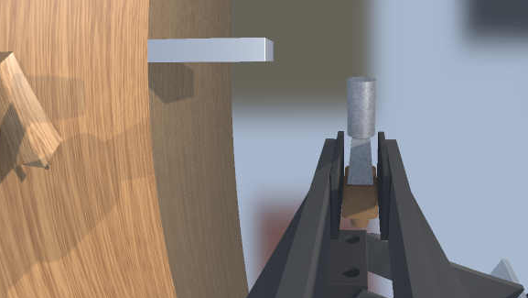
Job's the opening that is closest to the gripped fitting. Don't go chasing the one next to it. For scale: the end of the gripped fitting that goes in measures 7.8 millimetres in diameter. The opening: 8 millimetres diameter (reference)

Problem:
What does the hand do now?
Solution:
Shift the gripped fitting 3.6 mm to the left and 2.4 mm away from the viewer. Then slide it straight in.
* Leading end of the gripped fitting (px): [359, 222]
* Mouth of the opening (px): [351, 272]
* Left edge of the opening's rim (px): [342, 271]
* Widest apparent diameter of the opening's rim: 18 px
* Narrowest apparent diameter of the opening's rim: 11 px
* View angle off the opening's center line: 49.5°
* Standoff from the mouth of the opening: 29.3 mm
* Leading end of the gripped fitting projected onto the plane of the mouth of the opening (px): [358, 275]
